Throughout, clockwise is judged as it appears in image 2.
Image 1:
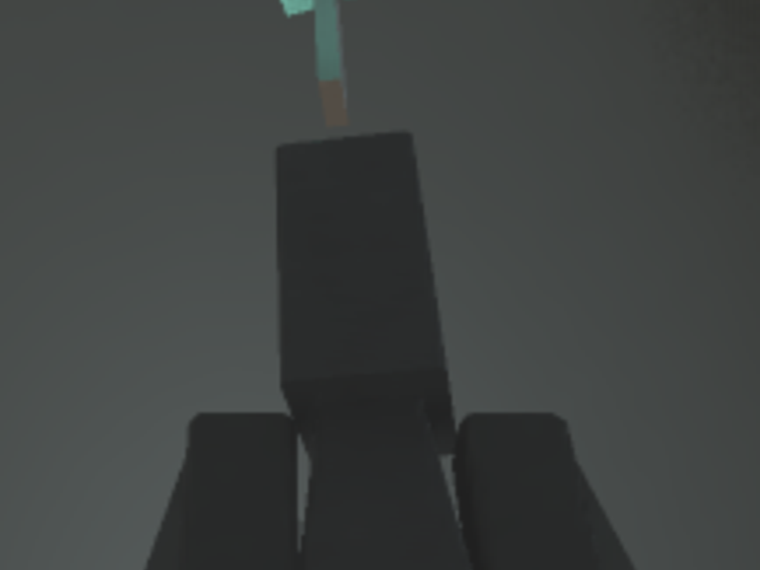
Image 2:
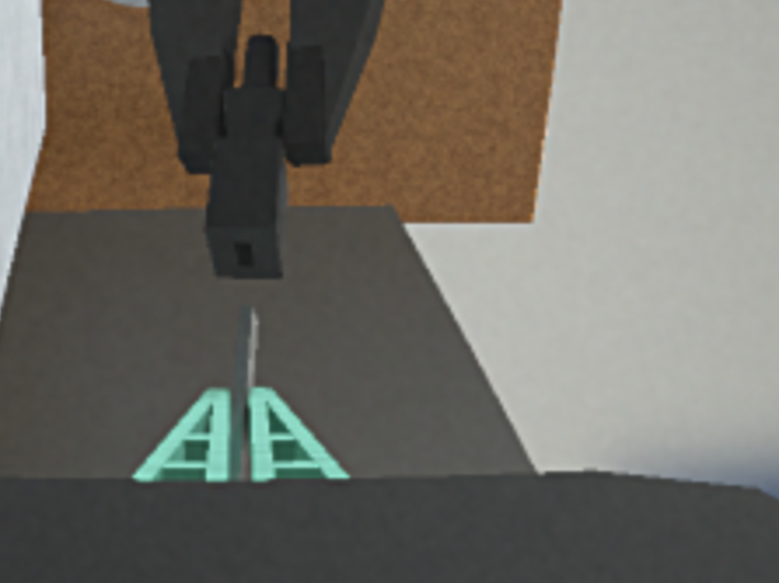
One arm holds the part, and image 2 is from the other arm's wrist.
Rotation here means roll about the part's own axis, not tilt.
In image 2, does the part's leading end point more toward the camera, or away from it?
toward

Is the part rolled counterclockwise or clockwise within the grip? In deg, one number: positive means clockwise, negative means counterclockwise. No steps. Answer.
9
